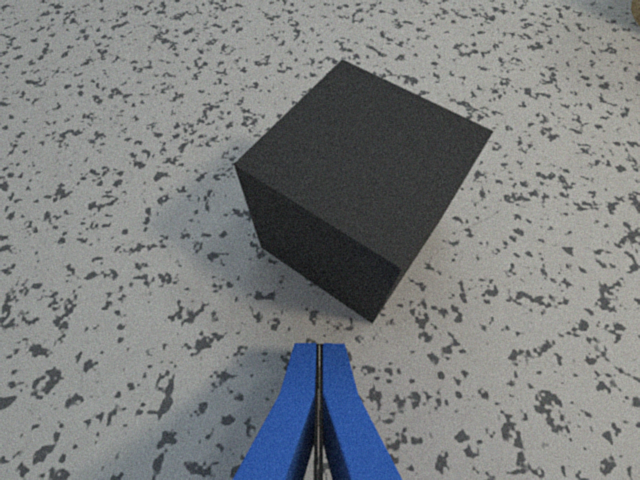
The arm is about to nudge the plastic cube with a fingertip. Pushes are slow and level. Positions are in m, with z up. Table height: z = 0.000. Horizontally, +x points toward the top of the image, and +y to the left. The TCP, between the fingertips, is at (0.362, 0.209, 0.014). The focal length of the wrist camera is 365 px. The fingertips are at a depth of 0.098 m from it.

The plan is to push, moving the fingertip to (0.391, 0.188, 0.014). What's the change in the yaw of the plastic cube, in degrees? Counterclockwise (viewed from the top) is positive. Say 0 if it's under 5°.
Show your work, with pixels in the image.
The push goes from (319, 365) to (387, 265).
In the image, it goes mostly up.
The center of mass is at (358, 198). Projected to the push's height, it's at (355, 215).
The push's line passes right of the center of mass.
Pushing up, right of the center of mass, turns it counterclockwise.
Answer: 26

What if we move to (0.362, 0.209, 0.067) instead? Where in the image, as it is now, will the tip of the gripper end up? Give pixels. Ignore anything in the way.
(320, 310)

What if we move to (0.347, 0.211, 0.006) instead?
(314, 429)
